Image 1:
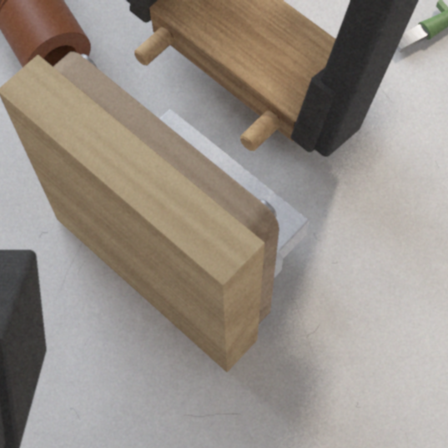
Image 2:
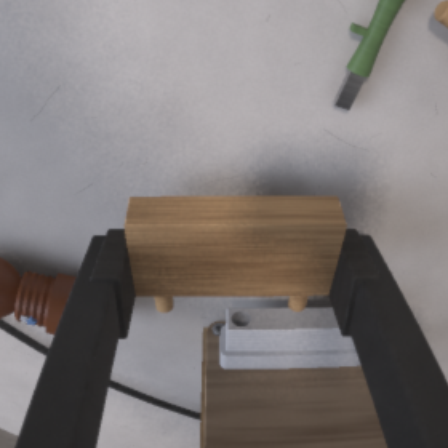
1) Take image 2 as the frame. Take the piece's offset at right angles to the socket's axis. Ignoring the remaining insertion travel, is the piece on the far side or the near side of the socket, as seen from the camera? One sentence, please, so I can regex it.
It is on the near side.

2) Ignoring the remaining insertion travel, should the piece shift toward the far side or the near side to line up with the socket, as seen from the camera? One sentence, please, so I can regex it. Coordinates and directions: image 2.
It should shift toward the far side.

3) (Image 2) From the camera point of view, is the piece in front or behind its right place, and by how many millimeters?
In front, 6 mm

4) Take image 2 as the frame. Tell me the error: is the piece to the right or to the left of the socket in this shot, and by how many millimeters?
To the left, 26 millimeters

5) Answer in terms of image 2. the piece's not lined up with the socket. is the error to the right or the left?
to the left

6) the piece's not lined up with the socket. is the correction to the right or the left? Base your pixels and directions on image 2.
to the right
